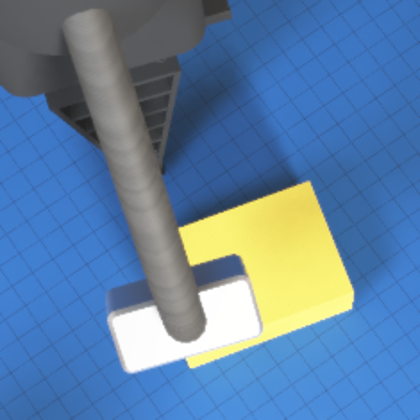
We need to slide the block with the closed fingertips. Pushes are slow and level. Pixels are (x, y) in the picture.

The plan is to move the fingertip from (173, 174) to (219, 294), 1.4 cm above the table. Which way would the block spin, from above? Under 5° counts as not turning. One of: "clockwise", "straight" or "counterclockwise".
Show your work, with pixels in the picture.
In the picture, it goes mostly down.
The center of mass is at (249, 275).
The push's line passes left of the center of mass.
Pushing down, left of the center of mass, turns it counterclockwise.
Answer: counterclockwise
